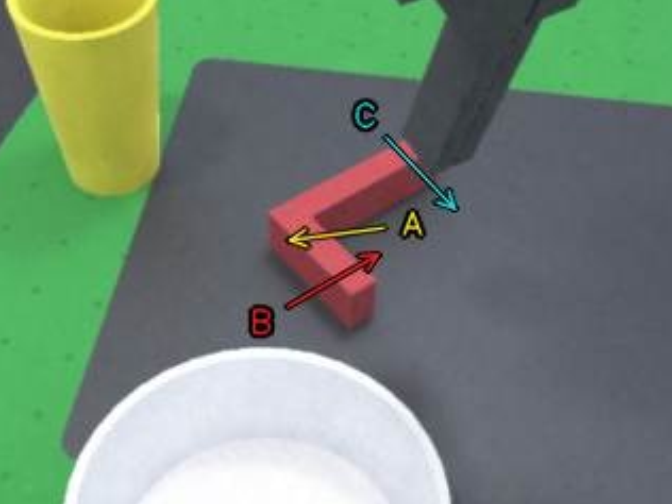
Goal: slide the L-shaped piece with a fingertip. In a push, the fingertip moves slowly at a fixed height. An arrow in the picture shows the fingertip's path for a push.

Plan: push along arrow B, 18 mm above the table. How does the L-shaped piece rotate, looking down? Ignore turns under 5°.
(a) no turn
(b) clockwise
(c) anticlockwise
c
